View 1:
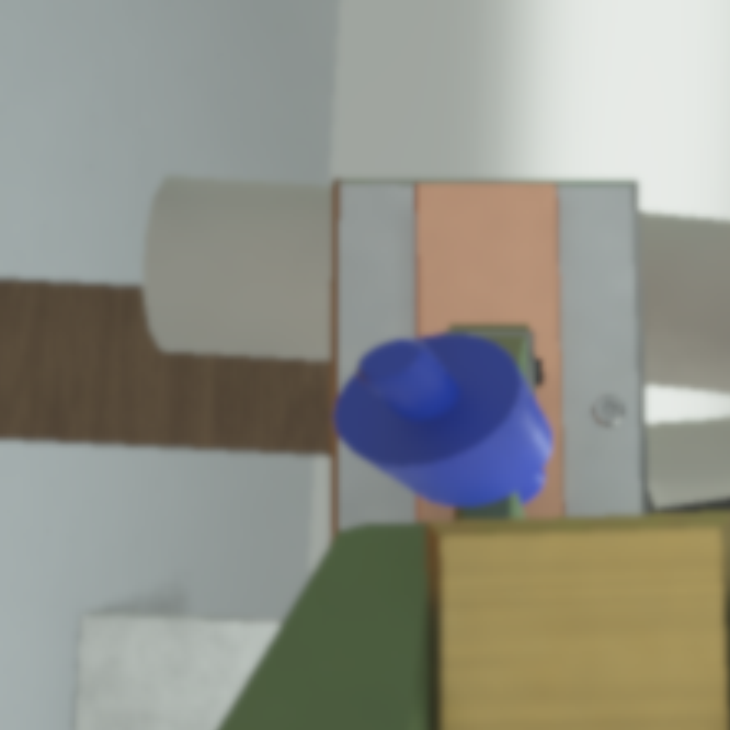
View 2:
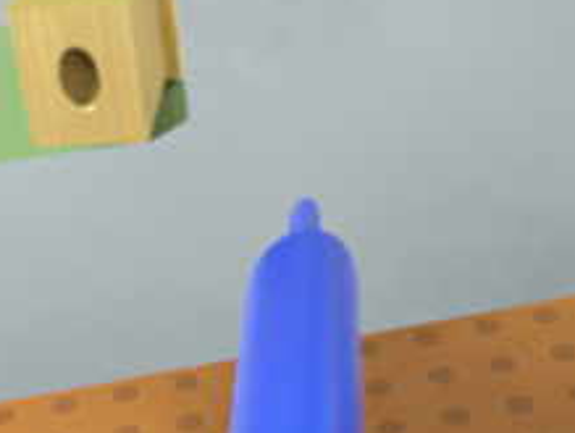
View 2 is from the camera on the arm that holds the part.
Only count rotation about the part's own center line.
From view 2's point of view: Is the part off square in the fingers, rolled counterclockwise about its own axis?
No
